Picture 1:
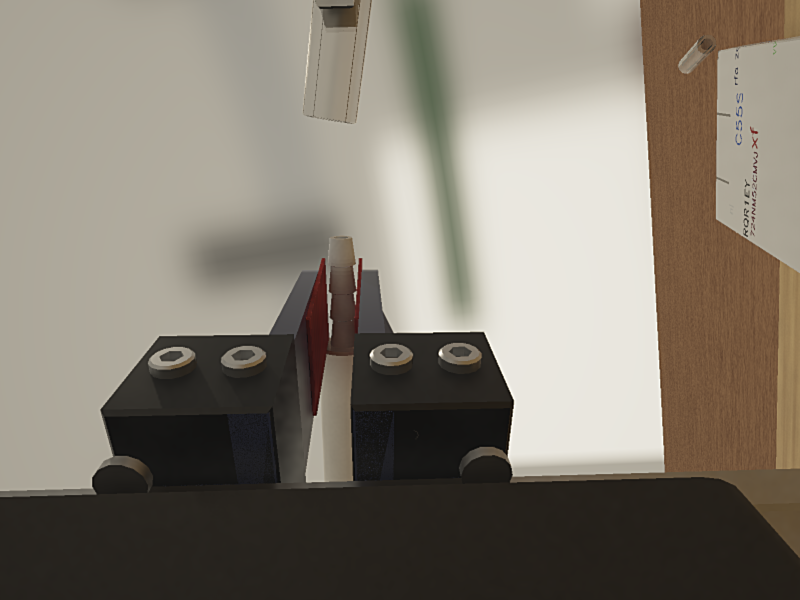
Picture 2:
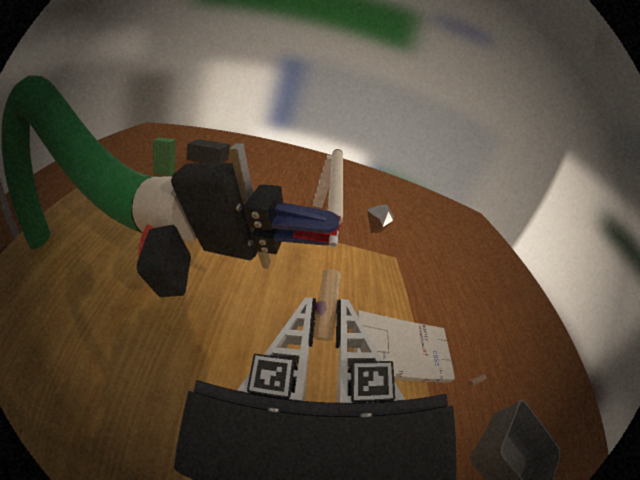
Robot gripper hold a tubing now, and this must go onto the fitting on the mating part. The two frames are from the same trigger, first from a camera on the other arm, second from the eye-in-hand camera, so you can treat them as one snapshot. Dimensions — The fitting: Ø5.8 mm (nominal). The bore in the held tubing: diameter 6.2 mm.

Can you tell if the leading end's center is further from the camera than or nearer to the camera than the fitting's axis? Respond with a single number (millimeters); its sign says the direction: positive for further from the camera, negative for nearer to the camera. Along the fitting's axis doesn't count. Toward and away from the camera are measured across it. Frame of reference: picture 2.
-1.5
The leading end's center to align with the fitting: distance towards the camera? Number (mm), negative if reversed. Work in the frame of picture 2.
-1.5
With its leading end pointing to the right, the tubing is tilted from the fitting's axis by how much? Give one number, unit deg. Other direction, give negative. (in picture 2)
+4
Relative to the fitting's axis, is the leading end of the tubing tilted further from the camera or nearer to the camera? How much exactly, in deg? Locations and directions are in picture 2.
9 degrees nearer
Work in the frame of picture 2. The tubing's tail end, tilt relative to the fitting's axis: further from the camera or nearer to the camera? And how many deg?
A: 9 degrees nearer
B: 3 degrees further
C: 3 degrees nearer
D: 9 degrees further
D
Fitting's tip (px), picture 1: [340, 237]
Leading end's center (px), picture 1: [329, 119]
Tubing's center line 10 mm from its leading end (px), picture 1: [335, 61]
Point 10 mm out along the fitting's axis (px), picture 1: [339, 186]
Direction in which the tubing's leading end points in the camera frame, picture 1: [-0.16, 0.92, 0.35]
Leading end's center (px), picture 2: [331, 272]
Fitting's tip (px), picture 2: [333, 244]
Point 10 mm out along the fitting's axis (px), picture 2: [332, 257]
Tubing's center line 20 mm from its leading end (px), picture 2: [327, 307]
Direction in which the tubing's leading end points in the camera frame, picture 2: [0.14, -0.82, 0.55]
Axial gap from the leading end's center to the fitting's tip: 22.3 mm
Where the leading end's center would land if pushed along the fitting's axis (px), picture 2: [333, 243]
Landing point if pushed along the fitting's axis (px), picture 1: [333, 237]
